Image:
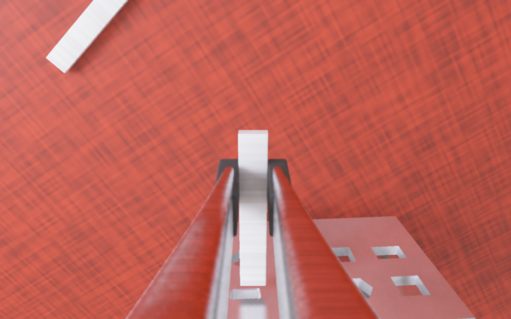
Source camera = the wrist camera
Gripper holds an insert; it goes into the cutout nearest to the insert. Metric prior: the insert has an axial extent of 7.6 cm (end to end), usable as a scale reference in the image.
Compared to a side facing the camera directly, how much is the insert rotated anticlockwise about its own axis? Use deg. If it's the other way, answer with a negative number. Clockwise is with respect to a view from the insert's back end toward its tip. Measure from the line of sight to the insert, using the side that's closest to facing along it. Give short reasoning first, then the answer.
Across its tip, its midline runs from (240, 282) to (265, 282)
Square to the camera, that would run from (240, 282) to (265, 282)
So it's rolled about 0°
So: 0
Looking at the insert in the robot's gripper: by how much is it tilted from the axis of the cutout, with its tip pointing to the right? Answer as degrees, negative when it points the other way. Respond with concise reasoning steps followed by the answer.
Tip at (253, 282)
50 mm back along its center line: (253, 188)
If it were straight, that would be at (253, 188)
The difference has a component of 0.0 px to the right
At about 2.32 px/mm, that's 0.0 / 2.32 = 0.0 mm
Its back end leans asin(0.0 / 50) = 0° that way
So: 0
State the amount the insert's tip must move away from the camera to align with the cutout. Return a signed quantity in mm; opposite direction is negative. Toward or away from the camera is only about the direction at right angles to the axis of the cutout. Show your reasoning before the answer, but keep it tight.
Tip at (253, 282), cutout at (245, 294)
Gap along the axis ≈ 6.1 mm
Pushed straight in, it lands at (253, 292)
Its miss has a component of 1.5 px further from the camera
Scale that way ≈ 1.43 px/mm
Offset = 1.5 / 1.43 = 1.0 mm
So: -1.0
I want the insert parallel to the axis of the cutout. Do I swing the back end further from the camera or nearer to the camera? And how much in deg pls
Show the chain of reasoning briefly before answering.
If it were straight, the insert would be seen about 51° from end-on
It's seen about 51° from end-on
Its back end leans 51 - 51 = 0°
So: 0 deg
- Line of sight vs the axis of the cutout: 49 deg
